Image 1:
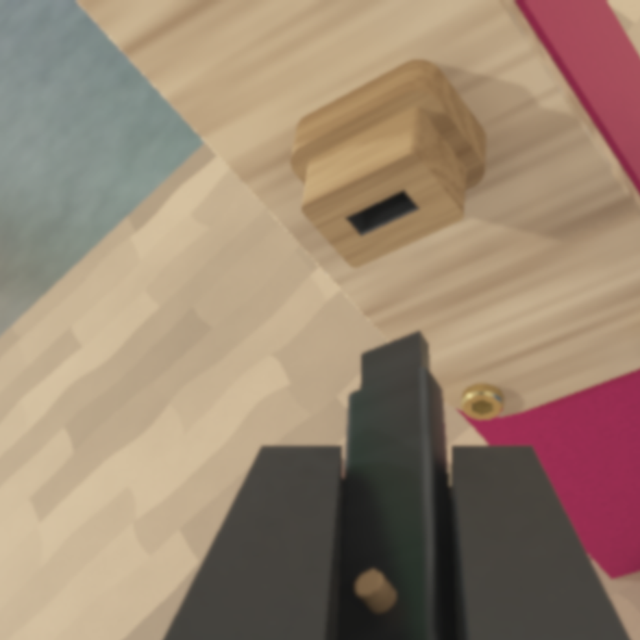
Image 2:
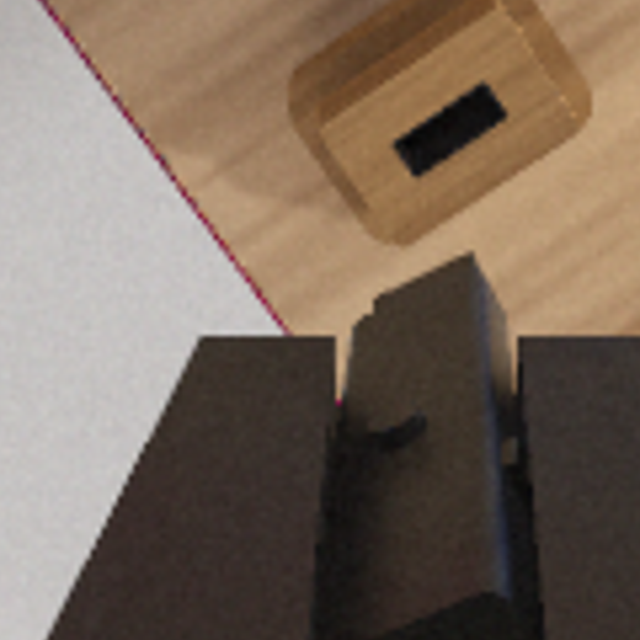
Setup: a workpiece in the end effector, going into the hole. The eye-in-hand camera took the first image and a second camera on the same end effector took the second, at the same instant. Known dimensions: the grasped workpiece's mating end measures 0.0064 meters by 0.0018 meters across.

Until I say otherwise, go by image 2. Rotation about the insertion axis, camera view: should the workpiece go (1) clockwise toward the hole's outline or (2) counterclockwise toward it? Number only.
2

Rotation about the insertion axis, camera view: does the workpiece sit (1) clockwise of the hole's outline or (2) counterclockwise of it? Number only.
1
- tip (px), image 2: (430,285)

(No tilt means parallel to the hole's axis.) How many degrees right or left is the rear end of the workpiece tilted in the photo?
4° left.

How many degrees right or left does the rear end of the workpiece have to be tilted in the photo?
4° right.
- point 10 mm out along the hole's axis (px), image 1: (374,279)
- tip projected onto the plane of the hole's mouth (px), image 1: (410,185)
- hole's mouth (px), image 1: (382,213)
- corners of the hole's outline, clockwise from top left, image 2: (394,144), (483,84), (505,116), (416,176)
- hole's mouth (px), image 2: (449,130)
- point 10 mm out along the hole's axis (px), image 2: (462,166)
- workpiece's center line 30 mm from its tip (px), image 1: (397,599)
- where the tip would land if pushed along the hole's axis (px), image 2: (405,188)
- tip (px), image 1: (394,347)

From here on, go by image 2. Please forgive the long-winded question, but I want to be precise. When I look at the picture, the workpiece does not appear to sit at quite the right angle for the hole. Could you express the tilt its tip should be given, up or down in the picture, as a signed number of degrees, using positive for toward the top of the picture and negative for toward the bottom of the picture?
-4°

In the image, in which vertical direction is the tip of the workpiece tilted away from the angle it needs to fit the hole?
Up
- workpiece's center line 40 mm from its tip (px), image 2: (423,618)

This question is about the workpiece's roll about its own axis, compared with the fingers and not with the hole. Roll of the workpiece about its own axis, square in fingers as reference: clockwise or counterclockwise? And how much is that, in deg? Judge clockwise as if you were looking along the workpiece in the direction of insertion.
counterclockwise, 27°
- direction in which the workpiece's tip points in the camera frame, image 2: [0.01, -0.43, 0.90]

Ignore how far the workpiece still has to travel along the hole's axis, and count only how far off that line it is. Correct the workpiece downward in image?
No

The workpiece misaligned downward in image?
Yes

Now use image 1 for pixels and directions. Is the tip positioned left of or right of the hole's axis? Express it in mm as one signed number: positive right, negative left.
+3

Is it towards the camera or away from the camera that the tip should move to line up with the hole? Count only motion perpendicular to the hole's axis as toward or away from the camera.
away

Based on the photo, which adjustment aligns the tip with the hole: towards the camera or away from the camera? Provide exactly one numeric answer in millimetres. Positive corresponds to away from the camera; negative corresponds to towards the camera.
+4
